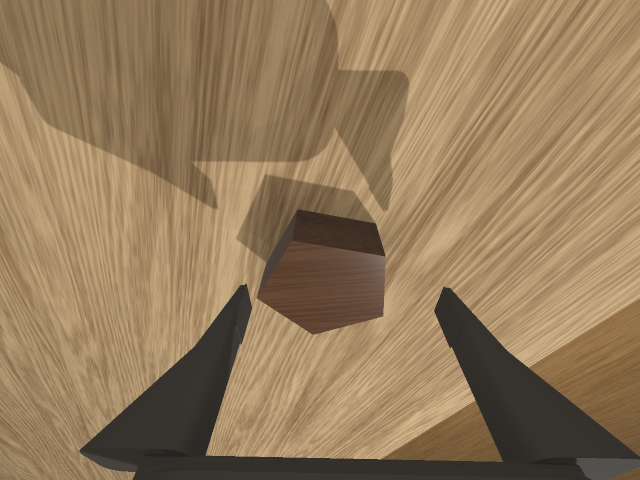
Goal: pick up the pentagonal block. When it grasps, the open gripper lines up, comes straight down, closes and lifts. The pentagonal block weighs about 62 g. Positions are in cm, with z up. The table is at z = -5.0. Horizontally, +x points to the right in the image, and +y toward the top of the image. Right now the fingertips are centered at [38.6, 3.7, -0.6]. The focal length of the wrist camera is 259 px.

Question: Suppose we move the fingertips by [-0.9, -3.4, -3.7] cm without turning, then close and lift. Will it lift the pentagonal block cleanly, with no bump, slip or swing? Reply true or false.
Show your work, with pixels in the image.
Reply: Open fingertips: [257, 289] and [390, 291]
Their height above the table: 0.7 cm
Way in: clear.
The fingers overlap it by 2.2 cm from their tips.
Width at the pads: 6.1 cm
Once gripped, the pads press on it about 20° from head-on.
Weight: about 62 g
Center of mass: [325, 274], 2.2 cm horizontally from the middle of where it's gripped
The pads can hold that.
Answer: true

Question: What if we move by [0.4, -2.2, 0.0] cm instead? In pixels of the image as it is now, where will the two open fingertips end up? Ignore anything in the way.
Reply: [264, 326] and [434, 328]

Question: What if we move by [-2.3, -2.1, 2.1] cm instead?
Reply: [193, 363] and [389, 366]

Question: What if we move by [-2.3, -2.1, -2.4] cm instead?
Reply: [226, 288] and [374, 290]
